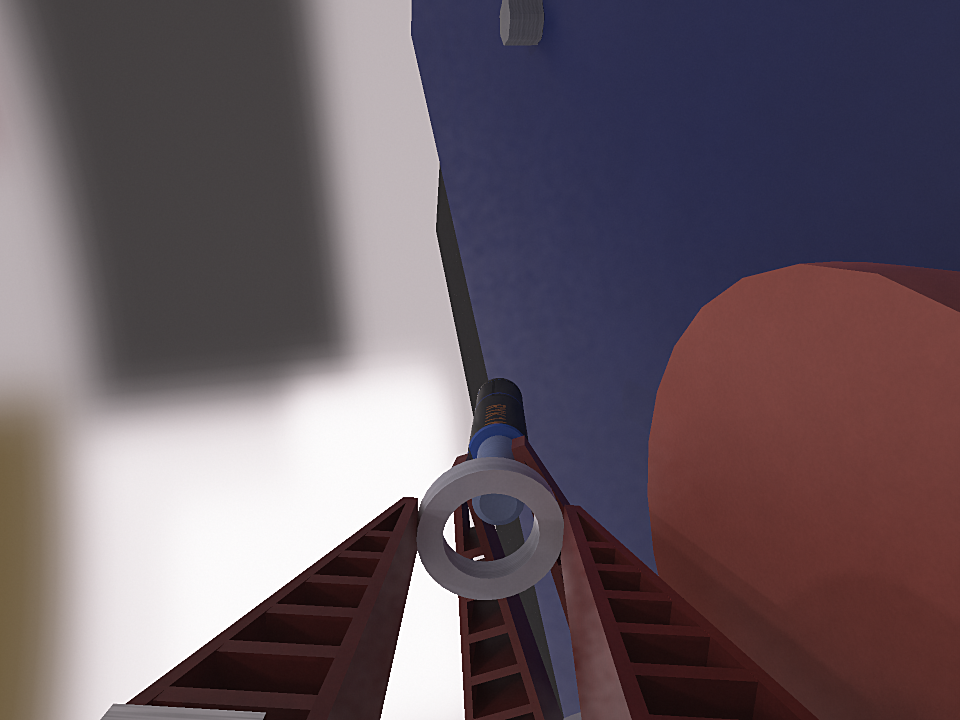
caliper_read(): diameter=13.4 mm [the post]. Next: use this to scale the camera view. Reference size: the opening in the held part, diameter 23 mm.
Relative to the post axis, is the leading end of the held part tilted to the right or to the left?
Left
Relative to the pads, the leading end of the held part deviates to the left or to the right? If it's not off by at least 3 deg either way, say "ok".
Left
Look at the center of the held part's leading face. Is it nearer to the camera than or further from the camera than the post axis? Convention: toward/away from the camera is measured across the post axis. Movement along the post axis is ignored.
Further
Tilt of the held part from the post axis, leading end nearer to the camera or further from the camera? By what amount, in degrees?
Nearer, 8 deg
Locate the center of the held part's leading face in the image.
[488, 521]
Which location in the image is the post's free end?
[498, 503]
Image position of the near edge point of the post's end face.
[498, 485]
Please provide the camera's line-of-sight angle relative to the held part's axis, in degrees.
32 deg
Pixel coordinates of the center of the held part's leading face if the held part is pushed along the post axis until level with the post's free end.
[488, 515]
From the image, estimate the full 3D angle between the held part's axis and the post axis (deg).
11 deg
